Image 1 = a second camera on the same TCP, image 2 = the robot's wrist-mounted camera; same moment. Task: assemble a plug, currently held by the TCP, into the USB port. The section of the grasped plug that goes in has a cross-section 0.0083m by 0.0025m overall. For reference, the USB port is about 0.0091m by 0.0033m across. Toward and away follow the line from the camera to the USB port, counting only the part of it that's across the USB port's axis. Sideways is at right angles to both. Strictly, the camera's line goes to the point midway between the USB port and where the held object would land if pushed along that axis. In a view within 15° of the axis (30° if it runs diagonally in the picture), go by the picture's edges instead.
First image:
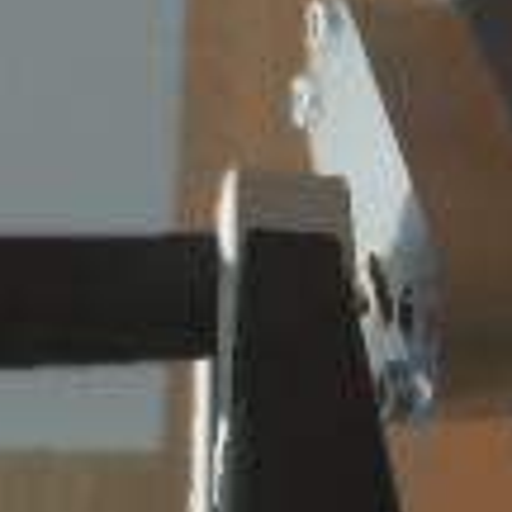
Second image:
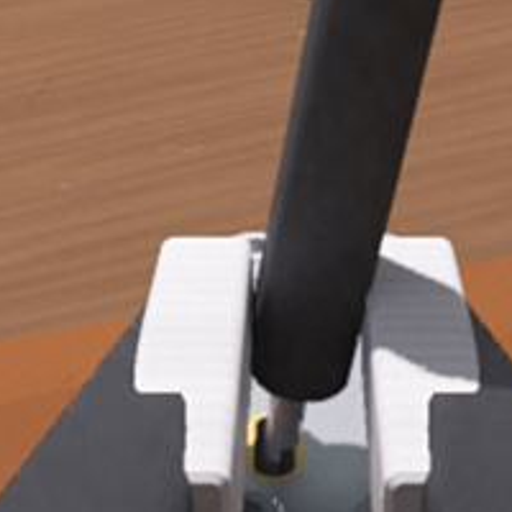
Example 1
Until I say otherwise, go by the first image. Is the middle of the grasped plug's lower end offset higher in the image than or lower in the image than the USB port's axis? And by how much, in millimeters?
Higher, 0.5 mm
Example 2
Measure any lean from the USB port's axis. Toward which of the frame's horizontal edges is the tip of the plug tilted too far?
Toward the top edge
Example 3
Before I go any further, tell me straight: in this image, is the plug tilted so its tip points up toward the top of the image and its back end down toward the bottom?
Yes
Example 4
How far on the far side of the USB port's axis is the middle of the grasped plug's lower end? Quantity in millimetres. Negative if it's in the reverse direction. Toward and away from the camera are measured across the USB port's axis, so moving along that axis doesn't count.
-0.5
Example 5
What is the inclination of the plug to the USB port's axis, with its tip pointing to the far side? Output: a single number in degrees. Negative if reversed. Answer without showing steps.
15.8
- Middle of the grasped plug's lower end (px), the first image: [352, 283]
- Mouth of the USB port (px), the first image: [379, 287]
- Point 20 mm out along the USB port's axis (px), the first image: [172, 292]
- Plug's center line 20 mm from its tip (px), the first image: [160, 296]
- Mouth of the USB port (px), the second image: [274, 445]
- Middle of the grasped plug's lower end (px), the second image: [283, 413]
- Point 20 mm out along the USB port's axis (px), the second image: [273, 210]
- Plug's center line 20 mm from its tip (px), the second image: [328, 209]
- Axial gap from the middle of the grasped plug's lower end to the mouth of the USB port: 2.8 mm
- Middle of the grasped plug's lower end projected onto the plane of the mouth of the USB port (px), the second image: [283, 445]
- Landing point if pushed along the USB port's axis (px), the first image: [381, 282]
